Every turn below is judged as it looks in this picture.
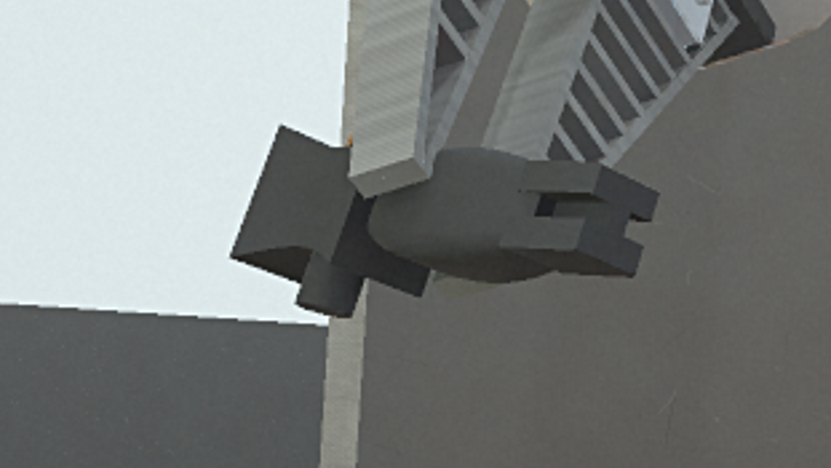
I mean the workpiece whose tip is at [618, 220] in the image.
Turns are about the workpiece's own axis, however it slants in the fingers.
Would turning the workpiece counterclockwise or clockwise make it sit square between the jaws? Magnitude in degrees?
clockwise, 25°
